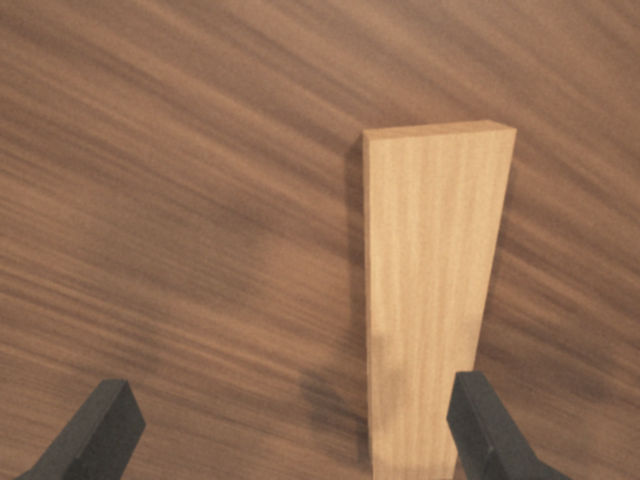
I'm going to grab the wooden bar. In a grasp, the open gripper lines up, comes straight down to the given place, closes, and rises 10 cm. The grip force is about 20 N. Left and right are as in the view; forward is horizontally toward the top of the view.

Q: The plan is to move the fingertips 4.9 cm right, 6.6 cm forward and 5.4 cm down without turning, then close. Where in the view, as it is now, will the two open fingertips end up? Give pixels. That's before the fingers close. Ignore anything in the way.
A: [320, 116] and [582, 106]

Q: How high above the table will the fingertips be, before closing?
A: 0.6 cm

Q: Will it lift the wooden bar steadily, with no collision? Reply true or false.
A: true

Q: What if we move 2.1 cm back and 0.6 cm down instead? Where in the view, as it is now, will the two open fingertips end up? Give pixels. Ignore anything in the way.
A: [163, 429] and [431, 423]

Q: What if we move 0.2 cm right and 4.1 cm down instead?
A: [194, 305] and [416, 299]

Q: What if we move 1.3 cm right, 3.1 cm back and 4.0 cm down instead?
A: [234, 367] and [435, 362]

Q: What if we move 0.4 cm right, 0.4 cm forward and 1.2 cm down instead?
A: [168, 358] and [454, 351]

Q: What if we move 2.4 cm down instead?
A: [172, 338] and [425, 331]

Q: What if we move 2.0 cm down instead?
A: [167, 347] and [428, 341]
